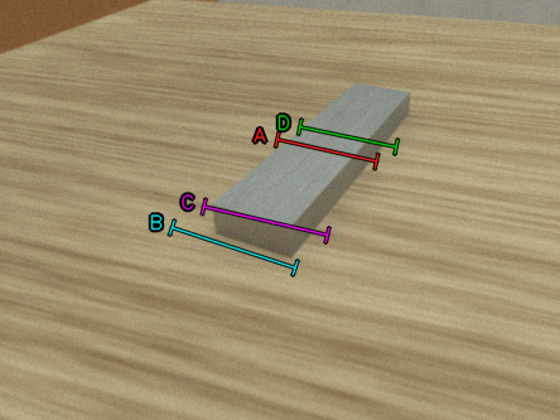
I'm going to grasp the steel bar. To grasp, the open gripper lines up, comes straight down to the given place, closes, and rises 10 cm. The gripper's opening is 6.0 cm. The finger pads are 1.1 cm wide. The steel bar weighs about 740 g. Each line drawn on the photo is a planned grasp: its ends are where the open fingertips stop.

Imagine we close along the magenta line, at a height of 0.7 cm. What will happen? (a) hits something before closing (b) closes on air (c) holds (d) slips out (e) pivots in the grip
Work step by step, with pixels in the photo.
Open fingertips: (203, 206) and (327, 235)
Way in: clear.
The fingers overlap it by 0.9 cm from their tips.
Width at the pads: 3.8 cm
Once gripped, the pads press on it about 5° from head-on.
Weight: about 740 g
Center of mass: (331, 149), 6.9 cm horizontally from the middle of where it's gripped
That's more twist than the pads can resist.
Answer: e
